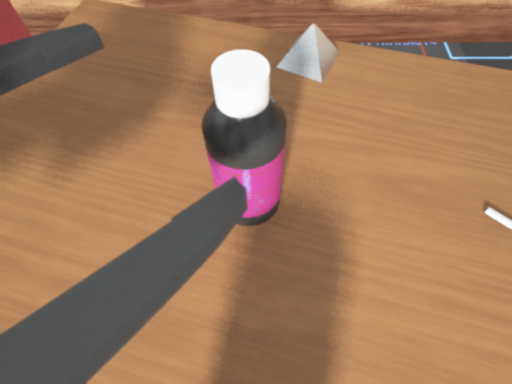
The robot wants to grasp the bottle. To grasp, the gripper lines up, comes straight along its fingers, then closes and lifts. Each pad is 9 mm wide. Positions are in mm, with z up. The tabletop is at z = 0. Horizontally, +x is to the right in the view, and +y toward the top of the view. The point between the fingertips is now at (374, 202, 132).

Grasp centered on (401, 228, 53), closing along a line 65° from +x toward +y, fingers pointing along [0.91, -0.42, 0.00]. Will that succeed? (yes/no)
yes
